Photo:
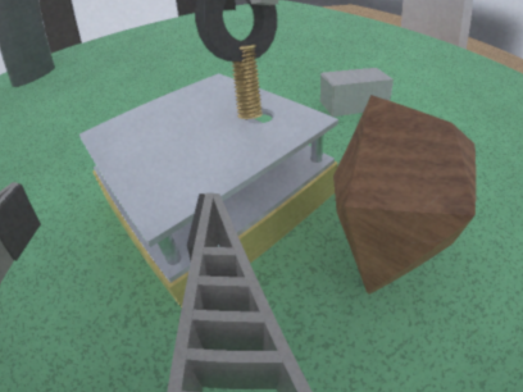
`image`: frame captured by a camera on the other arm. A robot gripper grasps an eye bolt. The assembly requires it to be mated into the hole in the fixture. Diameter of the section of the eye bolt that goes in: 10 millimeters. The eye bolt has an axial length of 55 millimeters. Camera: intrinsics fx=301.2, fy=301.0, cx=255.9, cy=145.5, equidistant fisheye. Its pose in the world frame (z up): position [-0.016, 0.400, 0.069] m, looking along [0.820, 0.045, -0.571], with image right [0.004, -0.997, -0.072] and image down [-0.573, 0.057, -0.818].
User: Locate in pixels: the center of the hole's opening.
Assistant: [259, 115]

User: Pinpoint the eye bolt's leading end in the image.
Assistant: [250, 115]

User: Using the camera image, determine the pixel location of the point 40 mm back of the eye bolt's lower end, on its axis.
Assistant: [238, 11]

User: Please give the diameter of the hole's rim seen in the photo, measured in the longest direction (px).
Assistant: 26 px

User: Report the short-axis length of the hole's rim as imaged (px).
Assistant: 13 px

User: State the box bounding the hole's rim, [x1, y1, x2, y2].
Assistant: [246, 109, 272, 122]

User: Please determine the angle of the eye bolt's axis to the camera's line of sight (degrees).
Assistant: 74°

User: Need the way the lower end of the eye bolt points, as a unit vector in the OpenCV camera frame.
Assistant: [0.10, 0.92, 0.37]

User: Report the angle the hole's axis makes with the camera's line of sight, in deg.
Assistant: 61°

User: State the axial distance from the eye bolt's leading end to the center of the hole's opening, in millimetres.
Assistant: 1.2 mm

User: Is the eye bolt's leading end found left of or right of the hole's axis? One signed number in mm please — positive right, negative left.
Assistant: -3.7

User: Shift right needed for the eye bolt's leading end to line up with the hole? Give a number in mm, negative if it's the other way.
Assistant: 3.7

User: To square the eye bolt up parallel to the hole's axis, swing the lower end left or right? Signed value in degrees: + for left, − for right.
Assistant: 1

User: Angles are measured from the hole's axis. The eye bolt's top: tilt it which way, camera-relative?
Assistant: Toward the camera.

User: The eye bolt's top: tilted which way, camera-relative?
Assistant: Away from the camera.

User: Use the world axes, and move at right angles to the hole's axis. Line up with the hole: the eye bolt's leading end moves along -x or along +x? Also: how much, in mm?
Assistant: +x, 1.8 mm

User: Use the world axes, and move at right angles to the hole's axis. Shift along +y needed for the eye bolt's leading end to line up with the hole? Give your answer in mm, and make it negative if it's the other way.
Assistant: -3.6

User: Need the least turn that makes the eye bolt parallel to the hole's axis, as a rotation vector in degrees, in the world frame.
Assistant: [2, -13, 0]

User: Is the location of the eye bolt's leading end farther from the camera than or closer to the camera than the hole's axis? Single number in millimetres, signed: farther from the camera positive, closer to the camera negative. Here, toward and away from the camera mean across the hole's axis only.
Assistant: -1.6

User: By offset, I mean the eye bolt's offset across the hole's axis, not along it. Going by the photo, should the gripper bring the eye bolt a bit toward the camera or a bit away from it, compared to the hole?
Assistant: A bit away from the camera, 1.6 mm.

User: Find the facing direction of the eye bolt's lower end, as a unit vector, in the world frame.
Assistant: [-0.23, -0.03, -0.97]

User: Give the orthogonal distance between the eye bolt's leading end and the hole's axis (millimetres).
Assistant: 4.0 mm
